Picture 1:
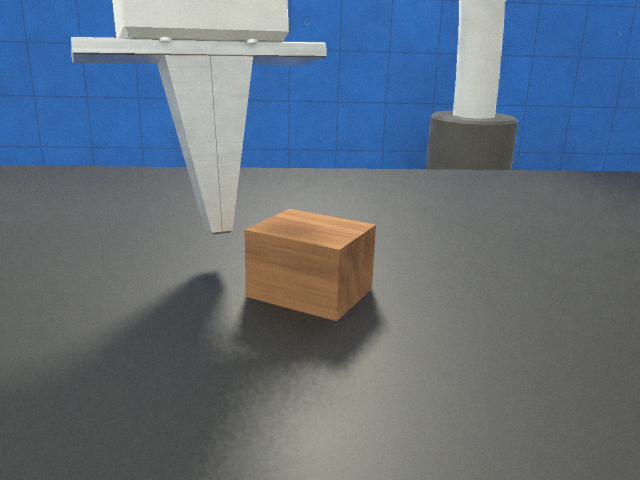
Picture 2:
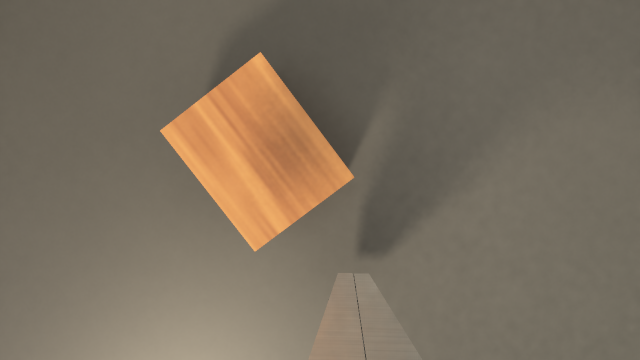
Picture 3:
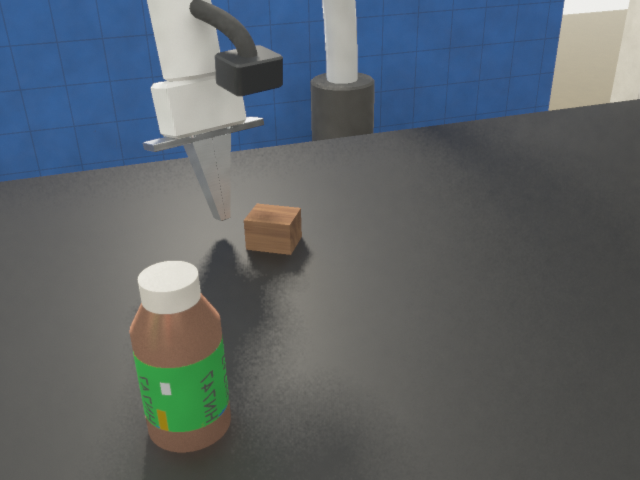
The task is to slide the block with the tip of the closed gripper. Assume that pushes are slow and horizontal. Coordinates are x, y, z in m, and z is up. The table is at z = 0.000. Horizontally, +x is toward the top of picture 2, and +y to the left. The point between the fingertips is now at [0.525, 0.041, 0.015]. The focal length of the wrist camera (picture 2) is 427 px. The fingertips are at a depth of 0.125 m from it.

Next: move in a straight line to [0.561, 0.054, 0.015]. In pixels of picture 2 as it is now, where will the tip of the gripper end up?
[309, 170]

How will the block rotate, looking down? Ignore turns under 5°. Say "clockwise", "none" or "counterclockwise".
counterclockwise

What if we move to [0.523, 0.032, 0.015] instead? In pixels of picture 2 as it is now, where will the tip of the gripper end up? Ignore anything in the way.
[381, 298]

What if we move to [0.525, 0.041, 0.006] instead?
[350, 282]

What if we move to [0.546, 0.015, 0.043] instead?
[477, 243]
